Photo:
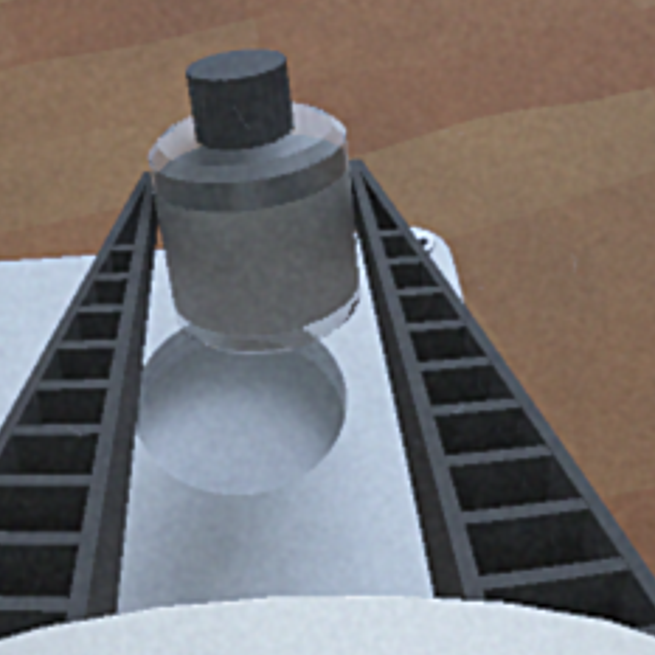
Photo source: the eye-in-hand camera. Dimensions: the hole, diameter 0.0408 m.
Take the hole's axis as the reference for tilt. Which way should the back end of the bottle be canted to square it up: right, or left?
It should be canted right.

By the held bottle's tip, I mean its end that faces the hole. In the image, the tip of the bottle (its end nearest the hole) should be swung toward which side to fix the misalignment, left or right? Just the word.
left

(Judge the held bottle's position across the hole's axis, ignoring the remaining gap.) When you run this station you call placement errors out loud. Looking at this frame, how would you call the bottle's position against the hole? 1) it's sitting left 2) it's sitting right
2

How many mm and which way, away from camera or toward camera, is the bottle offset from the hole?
7.5 mm away from the camera.

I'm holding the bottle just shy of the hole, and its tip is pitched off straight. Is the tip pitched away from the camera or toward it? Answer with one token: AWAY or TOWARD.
TOWARD

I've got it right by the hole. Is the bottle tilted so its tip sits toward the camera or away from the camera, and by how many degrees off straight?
Tip toward the camera, 25°
